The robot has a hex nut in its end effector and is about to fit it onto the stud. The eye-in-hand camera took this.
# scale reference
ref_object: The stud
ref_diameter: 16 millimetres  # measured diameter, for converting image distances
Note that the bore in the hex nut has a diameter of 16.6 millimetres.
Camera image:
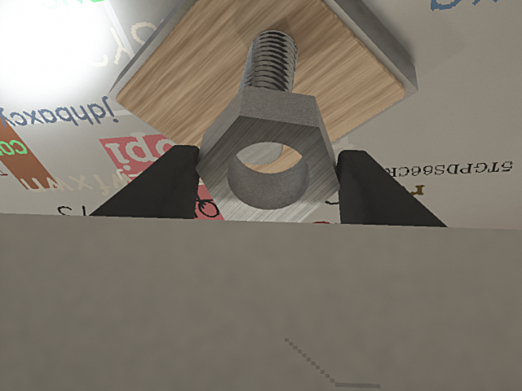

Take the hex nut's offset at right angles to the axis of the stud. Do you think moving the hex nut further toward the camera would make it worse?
Yes
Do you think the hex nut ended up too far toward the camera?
Yes
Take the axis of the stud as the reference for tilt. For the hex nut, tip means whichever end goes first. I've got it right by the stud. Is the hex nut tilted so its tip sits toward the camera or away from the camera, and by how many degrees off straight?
Tip away from the camera, 13°
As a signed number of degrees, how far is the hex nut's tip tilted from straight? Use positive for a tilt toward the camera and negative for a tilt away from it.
-13°
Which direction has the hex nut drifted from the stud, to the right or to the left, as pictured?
It has drifted to the right.
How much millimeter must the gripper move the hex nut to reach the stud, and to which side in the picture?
3.6 mm to the left
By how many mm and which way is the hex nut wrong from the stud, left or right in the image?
3.6 mm right
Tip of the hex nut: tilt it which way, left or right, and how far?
4° to the right
